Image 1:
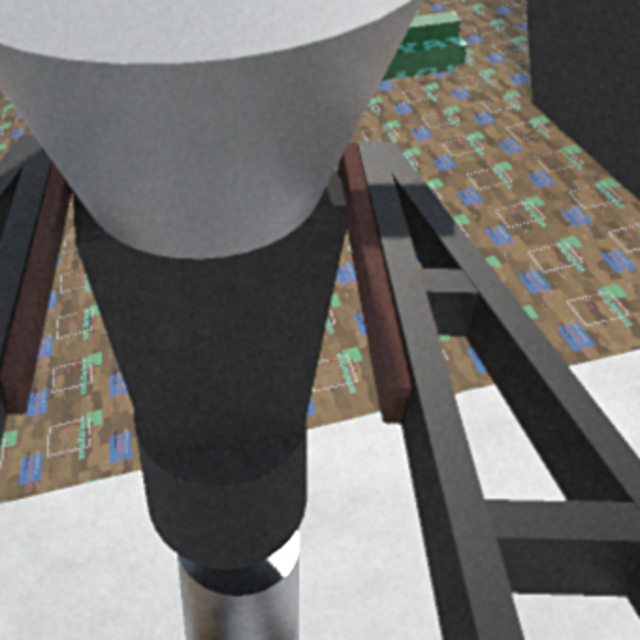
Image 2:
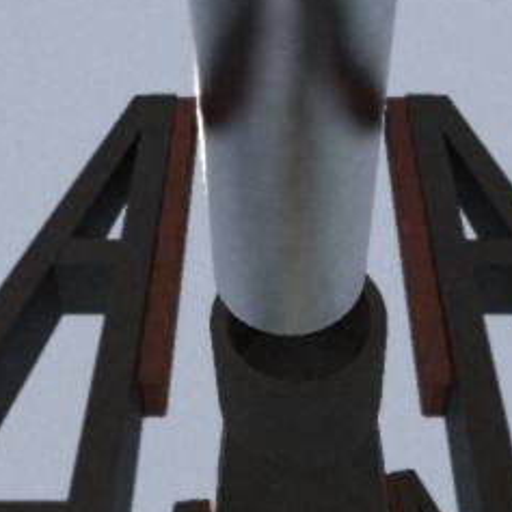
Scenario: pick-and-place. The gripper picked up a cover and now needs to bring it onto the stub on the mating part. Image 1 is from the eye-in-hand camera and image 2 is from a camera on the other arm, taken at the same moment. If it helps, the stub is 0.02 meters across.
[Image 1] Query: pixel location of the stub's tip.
(236, 538)
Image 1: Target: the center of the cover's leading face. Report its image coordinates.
(226, 492)
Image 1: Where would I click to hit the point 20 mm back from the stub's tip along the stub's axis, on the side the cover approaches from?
(232, 450)
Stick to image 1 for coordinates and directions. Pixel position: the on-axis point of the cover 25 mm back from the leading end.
(218, 382)
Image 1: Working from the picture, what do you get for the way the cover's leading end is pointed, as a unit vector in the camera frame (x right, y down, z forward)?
[0.07, 0.84, 0.54]
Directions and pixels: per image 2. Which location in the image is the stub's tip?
(289, 265)
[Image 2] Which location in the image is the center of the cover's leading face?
(298, 316)
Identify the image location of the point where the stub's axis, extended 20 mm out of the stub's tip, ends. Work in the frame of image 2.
(288, 339)
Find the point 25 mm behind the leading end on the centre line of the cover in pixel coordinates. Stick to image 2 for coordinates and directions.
(300, 408)
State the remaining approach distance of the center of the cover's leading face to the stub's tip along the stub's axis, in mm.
12.0 mm
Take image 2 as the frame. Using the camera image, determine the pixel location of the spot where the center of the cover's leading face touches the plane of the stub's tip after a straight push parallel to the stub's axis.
(299, 270)
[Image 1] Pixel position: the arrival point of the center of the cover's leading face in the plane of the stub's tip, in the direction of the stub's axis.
(229, 544)
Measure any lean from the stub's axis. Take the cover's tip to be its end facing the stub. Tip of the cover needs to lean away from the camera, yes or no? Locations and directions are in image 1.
No
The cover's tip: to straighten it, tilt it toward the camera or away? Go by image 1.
Toward, by 5°.
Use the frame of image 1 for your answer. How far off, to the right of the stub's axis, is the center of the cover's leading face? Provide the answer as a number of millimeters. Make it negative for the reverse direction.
-1.2
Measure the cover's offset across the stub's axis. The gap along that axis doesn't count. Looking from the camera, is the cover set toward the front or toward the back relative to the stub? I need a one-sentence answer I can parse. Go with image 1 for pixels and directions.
It is set toward the front.
